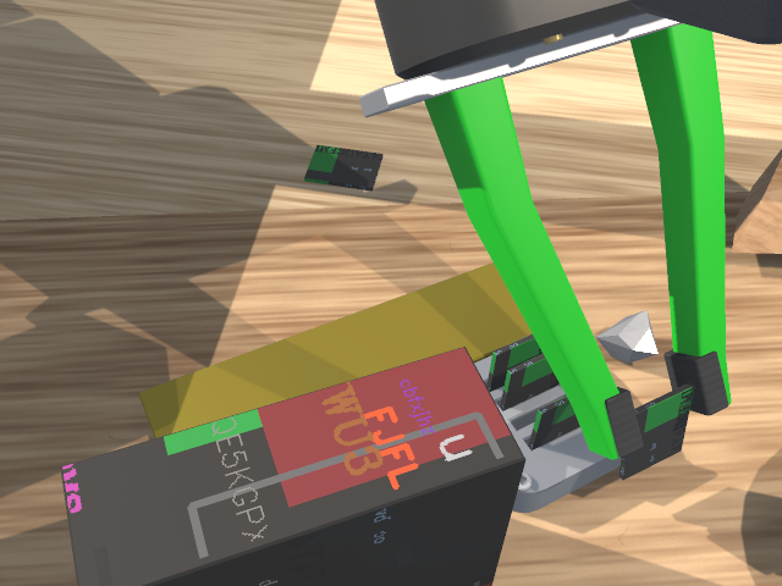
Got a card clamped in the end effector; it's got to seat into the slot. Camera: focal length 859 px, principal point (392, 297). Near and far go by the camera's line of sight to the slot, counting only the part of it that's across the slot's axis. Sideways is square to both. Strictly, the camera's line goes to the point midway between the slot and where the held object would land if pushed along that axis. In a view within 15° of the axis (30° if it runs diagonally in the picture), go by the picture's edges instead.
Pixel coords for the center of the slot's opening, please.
(545, 409)
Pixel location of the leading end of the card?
(650, 463)
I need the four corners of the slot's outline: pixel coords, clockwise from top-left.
(510, 419), (572, 389), (579, 399), (517, 429)
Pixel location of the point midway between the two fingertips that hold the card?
(660, 426)
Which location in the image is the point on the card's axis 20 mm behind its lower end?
(657, 424)
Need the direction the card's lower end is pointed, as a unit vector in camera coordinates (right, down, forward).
[0.09, 0.75, 0.65]
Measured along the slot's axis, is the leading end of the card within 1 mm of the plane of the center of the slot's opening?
yes
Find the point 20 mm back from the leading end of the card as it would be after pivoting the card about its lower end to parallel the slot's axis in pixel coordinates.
(665, 432)
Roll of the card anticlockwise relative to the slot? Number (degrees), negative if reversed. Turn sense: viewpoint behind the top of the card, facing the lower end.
-2
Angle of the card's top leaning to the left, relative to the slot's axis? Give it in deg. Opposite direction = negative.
9
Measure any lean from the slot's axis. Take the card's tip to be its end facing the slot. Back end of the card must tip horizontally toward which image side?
Right
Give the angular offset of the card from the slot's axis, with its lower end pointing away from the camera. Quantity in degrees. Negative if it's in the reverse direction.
-5
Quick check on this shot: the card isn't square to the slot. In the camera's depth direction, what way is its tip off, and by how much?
Toward the camera, 5°
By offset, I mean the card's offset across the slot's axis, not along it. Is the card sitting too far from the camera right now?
No
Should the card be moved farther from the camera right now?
Yes
